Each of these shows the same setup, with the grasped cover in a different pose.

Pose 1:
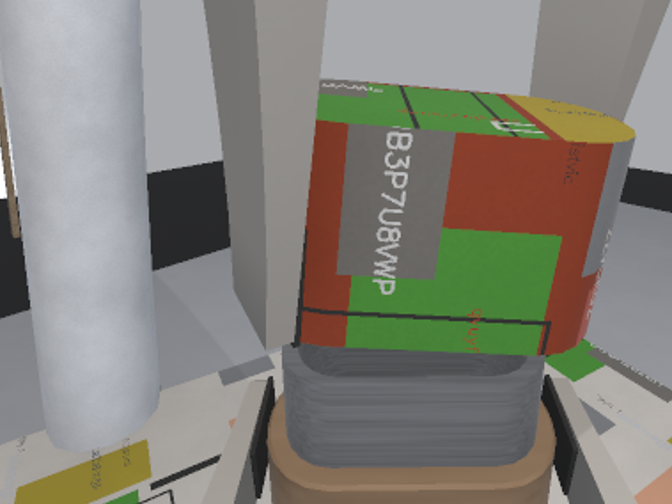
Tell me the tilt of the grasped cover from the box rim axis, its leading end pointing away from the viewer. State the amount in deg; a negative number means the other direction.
-0.4

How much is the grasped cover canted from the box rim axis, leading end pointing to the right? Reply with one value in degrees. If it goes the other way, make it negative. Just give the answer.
-5.3

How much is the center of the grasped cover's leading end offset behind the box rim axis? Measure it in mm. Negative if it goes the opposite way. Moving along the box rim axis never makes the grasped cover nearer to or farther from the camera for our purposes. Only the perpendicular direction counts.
-7.4

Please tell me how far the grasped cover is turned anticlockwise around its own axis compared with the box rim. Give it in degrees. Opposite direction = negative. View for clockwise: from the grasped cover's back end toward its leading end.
+2.1
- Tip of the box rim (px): [412, 337]
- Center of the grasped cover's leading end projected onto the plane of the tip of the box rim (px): [417, 367]
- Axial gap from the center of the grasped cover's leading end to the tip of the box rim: 15.2 mm

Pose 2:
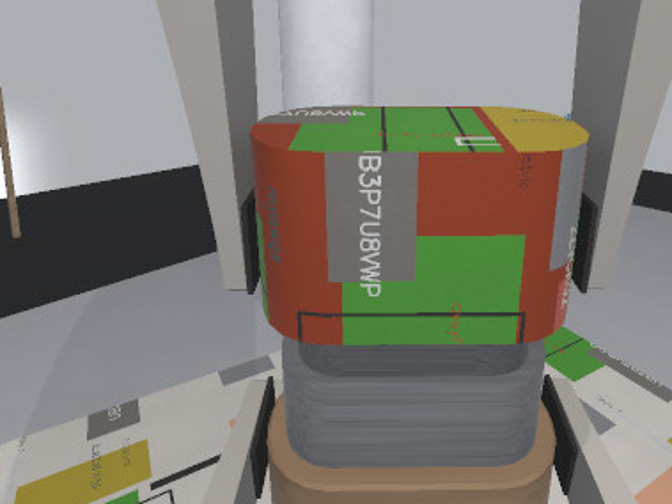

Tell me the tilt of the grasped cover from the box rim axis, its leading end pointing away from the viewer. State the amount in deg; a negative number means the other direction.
0.0

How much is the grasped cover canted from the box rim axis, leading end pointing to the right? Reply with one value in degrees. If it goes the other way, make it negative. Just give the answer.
0.0

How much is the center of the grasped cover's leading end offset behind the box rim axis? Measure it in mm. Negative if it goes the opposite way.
0.0

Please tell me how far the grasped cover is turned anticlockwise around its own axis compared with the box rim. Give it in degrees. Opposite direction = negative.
0.0
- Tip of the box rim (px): [412, 337]
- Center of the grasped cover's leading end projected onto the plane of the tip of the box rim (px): [412, 337]
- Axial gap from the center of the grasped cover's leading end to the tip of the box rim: 9.8 mm

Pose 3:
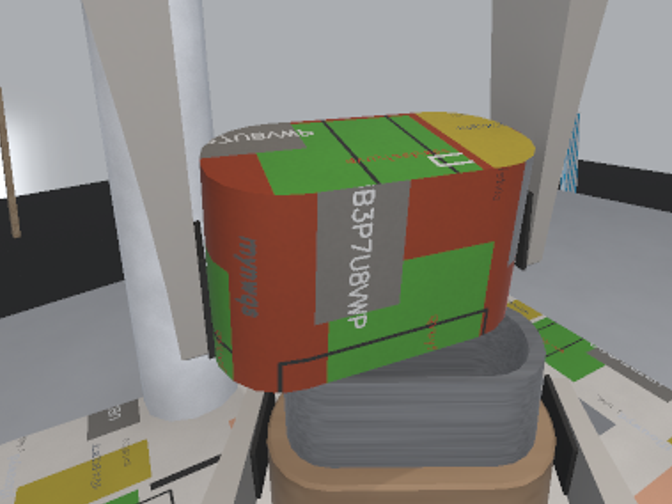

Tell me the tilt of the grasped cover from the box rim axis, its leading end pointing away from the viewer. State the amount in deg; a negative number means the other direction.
+3.3

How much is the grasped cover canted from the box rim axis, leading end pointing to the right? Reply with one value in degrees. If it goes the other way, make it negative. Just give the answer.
-3.5

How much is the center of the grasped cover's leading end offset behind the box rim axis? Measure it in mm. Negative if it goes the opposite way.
-1.3

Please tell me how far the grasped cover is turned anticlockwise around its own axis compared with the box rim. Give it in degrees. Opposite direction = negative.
+23.0
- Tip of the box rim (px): [412, 337]
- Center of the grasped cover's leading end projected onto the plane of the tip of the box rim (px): [368, 341]
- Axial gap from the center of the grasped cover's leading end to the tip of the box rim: 7.7 mm

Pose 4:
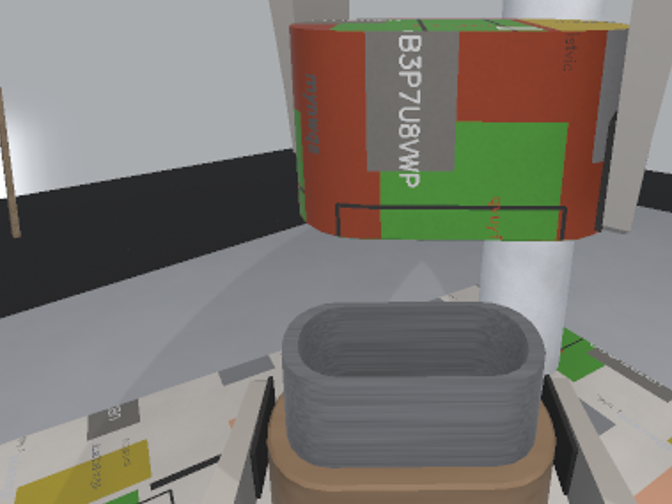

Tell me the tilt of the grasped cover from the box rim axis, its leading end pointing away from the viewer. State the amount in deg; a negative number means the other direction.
+0.1

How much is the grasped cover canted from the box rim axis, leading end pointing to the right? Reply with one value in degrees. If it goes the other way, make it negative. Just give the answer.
+0.6

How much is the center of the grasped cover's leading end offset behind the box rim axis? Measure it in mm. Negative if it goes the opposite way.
+4.5

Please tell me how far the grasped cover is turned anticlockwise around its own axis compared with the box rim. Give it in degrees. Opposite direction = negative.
-2.5
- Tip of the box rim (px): [412, 337]
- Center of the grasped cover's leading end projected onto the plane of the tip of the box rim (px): [444, 324]
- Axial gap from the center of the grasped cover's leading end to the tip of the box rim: 26.5 mm

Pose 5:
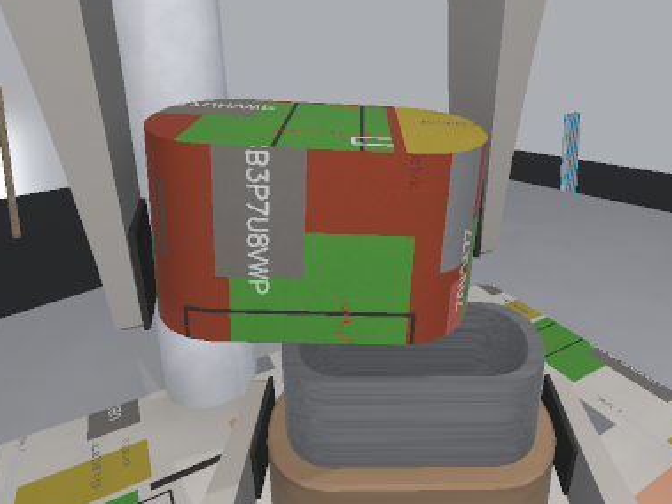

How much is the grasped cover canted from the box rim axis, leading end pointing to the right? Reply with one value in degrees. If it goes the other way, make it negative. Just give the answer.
-3.3

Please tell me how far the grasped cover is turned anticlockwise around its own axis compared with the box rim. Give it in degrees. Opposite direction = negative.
+1.9
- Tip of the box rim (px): [412, 337]
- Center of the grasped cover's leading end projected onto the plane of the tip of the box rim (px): [318, 338]
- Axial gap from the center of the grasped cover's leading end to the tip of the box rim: 10.4 mm

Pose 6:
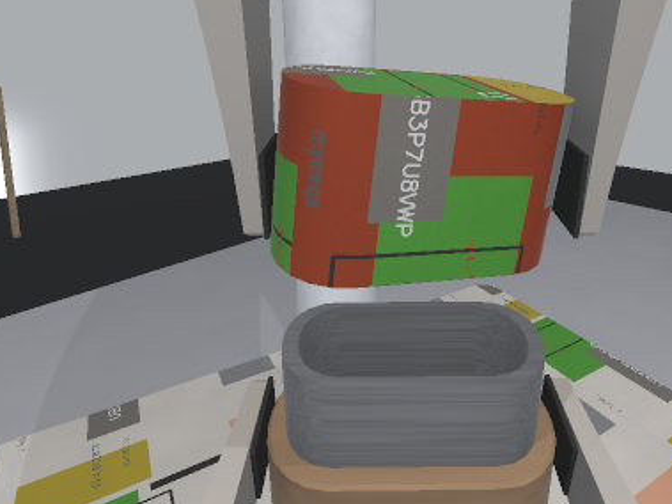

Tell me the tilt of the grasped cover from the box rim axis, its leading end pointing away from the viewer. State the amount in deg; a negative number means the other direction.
-2.4

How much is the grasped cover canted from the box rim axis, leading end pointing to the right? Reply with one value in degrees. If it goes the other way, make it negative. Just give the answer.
-6.1

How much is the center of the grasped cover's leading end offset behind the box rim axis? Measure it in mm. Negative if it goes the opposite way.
+8.3

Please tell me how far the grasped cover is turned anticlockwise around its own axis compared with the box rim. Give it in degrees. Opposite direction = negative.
+17.1
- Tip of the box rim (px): [412, 337]
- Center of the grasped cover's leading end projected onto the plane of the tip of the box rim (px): [409, 309]
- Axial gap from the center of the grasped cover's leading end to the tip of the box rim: 15.5 mm

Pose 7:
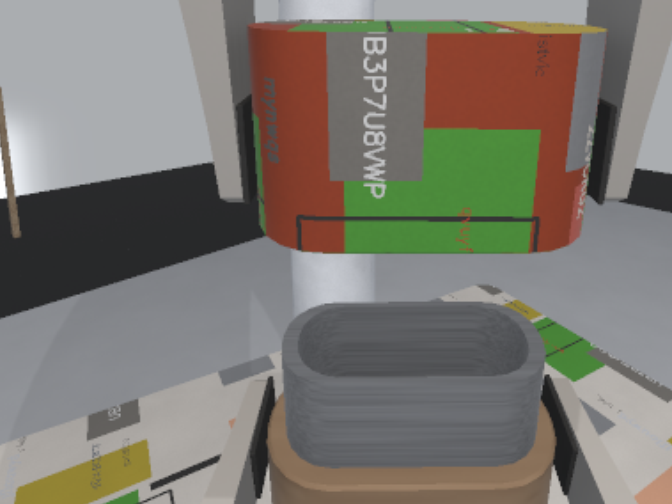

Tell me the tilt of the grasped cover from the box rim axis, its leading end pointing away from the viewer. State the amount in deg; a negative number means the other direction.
-0.3

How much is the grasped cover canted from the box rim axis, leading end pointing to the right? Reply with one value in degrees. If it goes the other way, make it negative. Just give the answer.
-0.1

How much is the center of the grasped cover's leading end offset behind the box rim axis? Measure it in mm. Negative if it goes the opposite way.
-0.2

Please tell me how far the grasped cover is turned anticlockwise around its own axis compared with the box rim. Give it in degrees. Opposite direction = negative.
0.0
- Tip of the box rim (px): [412, 337]
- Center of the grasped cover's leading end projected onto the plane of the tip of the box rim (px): [416, 338]
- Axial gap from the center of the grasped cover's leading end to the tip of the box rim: 26.5 mm

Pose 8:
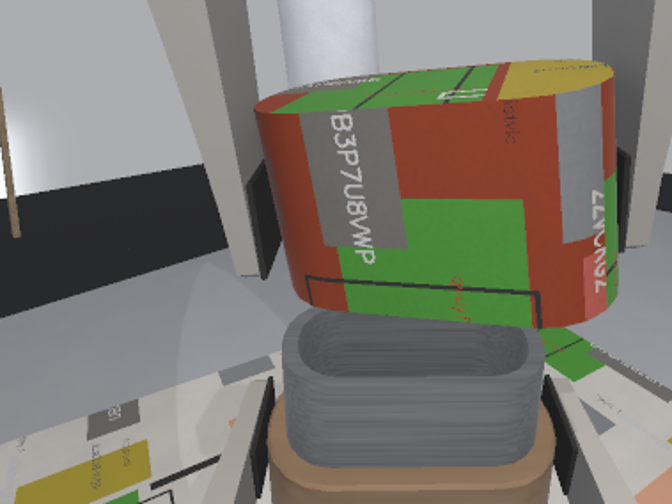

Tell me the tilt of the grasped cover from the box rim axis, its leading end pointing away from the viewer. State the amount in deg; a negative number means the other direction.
0.0

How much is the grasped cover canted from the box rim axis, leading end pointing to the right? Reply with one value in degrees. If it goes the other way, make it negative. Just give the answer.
+8.6

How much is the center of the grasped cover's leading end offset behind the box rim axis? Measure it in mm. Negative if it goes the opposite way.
-3.7

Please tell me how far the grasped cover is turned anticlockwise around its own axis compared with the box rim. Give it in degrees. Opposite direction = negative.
-18.8
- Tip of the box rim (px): [412, 337]
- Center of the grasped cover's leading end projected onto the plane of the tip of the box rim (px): [439, 354]
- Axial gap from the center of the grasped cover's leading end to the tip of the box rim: 18.0 mm
